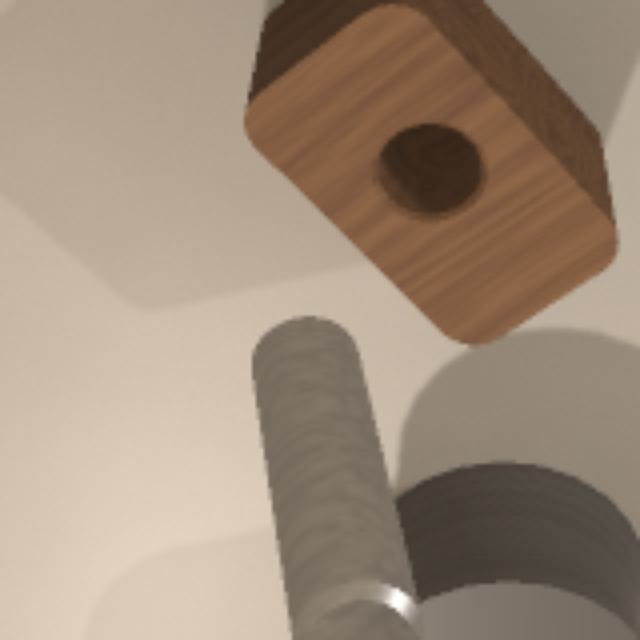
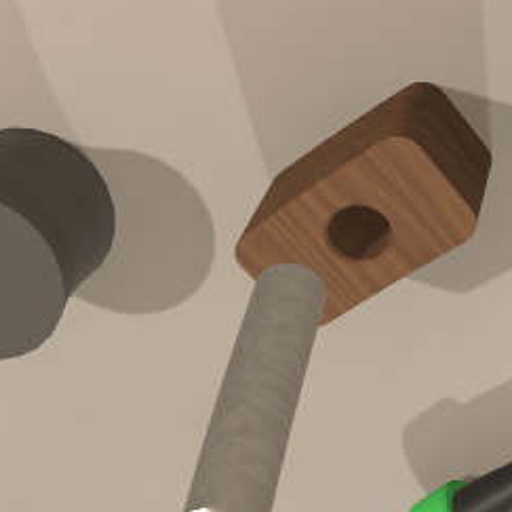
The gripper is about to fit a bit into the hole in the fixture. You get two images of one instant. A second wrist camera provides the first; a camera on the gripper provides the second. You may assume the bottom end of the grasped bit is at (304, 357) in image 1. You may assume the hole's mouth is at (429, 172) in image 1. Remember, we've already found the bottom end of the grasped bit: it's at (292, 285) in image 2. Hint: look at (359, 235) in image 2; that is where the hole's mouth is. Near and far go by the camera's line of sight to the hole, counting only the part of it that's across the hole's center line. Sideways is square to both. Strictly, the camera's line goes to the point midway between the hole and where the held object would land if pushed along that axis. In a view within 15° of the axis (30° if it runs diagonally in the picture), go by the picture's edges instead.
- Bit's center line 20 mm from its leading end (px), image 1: (324, 463)
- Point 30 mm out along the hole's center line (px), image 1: (429, 296)
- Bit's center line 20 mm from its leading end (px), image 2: (263, 380)
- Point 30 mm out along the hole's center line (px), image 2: (323, 325)
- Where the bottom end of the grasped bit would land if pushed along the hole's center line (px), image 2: (344, 175)
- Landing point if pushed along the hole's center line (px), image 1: (320, 193)
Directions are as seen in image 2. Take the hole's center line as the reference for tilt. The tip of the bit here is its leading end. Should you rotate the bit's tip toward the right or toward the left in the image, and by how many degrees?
Toward the right, 4°
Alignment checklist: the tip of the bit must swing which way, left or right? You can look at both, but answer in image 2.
right
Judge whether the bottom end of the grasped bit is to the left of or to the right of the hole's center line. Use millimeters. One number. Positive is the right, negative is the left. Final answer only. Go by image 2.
-7.0
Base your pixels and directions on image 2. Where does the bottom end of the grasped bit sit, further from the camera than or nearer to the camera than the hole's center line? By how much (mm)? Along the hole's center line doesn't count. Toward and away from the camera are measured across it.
11.0 mm nearer
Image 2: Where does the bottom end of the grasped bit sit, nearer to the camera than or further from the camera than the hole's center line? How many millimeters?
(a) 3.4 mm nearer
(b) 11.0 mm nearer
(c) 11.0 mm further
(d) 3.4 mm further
b
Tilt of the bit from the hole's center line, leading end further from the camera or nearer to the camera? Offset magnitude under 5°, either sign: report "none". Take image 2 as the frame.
Nearer
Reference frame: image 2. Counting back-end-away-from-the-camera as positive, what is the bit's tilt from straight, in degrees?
7 degrees
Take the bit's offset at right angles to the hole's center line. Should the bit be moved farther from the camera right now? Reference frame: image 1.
No
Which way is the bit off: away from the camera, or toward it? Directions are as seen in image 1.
away
